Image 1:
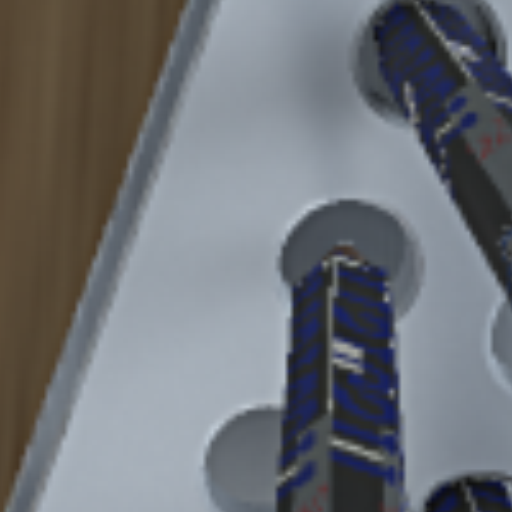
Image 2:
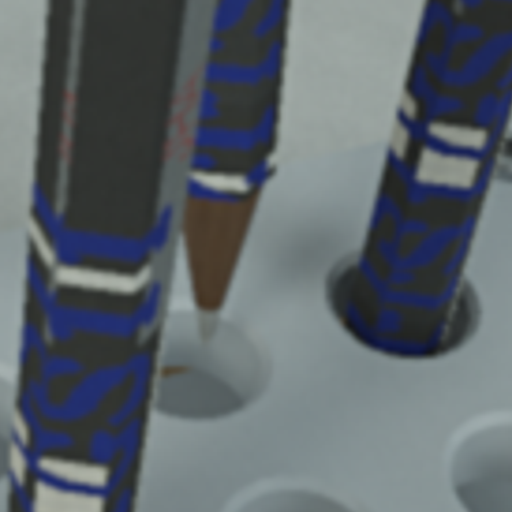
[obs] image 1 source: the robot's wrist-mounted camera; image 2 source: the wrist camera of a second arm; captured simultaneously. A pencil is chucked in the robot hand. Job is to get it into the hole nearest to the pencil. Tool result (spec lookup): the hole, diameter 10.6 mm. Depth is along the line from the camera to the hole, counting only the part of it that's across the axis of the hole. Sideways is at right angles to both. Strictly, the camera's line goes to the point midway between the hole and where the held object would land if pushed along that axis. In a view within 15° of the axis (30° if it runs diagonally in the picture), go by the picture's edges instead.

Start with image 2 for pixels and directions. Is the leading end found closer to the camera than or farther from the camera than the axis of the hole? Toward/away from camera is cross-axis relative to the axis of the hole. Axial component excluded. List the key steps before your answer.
Image 2: leading end at (206, 341), hole at (191, 357)
Image 1: leading end at (344, 246), hole at (347, 267)
Let g be the gap along the axis, d the offset away from image 2's camera, and s the offset to the right in image 2
s ≈ 0.9 mm
In image 2 it looks 1.3 mm out along the axis: 0.67 g + 0.74 d = 1.3
In image 1 it looks -1.7 mm out along the axis: 0.27 g - 0.92 d - 0.3 s = -1.7
Solving: g = 0.2 mm, d = 1.6 mm
Answer: Farther

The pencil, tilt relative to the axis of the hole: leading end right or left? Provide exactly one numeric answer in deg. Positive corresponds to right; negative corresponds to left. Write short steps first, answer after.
Leading end at (206, 341)
30 mm back along its center line: (231, 4)
If it were straight, that would be at (262, 23)
The difference has a component of 34.7 px left
At about 15.89 px/mm, that's 34.7 / 15.89 = 2.2 mm
Its tail end leans asin(2.2 / 30) = 4° that way, so its leading end points right
Answer: +4

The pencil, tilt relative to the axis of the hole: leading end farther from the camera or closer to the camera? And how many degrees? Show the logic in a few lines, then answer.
If it were straight, the pencil would be seen about 42° from end-on
It's seen about 46° from end-on
Its tail end leans 46 - 42 = 4° farther from the camera, so its leading end points closer to the camera
Answer: Closer, 4 degrees
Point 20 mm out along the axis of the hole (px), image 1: (373, 339)
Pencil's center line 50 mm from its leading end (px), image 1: (343, 453)
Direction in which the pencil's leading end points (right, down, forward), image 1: [0.09, -0.25, 0.96]
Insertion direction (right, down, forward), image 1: [0.00, -0.25, 0.97]
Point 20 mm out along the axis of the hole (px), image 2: (225, 157)
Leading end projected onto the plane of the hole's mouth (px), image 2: (205, 343)
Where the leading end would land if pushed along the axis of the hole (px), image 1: (344, 245)

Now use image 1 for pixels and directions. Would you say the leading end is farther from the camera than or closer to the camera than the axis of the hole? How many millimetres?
Closer, 1.8 mm

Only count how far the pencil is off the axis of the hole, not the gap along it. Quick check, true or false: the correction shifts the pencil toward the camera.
False
